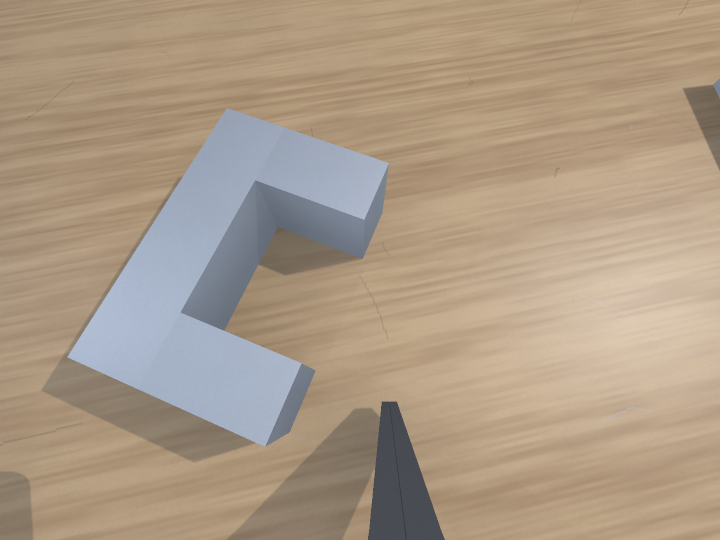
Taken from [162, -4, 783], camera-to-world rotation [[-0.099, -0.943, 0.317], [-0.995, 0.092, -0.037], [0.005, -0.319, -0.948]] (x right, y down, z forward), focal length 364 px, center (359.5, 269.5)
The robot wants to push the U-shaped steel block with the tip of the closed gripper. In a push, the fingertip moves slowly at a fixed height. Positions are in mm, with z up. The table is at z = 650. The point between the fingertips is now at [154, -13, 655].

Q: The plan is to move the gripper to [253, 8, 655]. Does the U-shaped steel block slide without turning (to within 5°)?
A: No.
